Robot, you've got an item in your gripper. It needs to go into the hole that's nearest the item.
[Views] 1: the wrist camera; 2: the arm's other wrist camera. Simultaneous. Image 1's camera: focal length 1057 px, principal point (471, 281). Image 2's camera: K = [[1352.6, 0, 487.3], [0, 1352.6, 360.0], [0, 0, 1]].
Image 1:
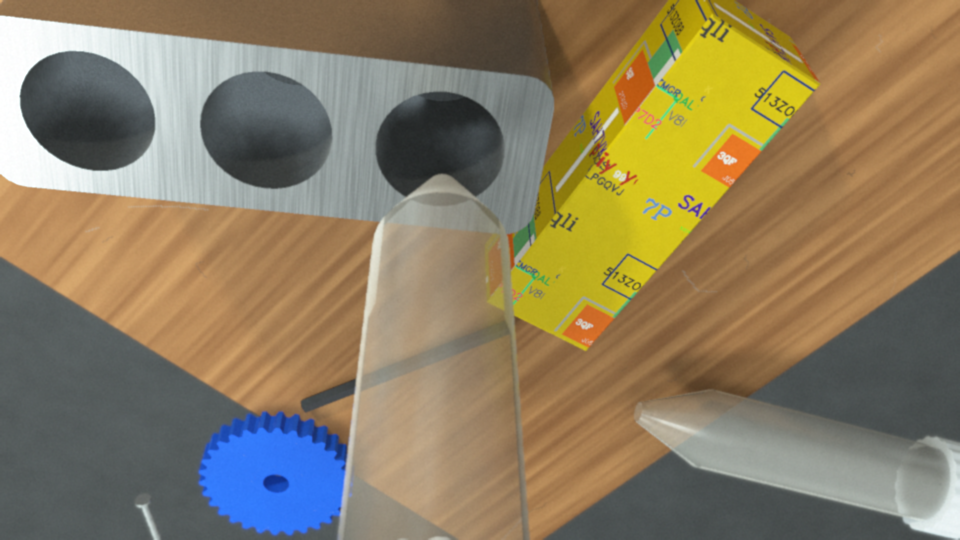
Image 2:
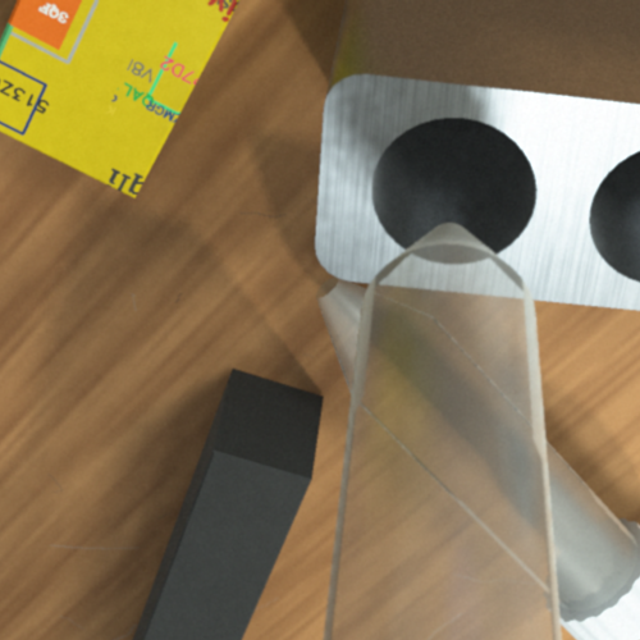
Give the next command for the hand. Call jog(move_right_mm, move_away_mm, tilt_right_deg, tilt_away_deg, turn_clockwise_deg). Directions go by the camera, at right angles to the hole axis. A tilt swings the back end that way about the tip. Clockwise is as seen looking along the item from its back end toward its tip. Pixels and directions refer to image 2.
jog(0.7, 0.0, 0, 0, 0)
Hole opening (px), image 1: (440, 150)
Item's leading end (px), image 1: (442, 187)
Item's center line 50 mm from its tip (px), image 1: (439, 331)
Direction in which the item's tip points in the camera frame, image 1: [-0.01, -0.59, 0.81]
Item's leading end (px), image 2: (449, 240)
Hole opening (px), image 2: (454, 193)
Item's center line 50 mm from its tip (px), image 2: (446, 421)
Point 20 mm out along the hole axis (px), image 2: (453, 250)
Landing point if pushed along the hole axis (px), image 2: (450, 193)
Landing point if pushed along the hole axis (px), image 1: (443, 150)
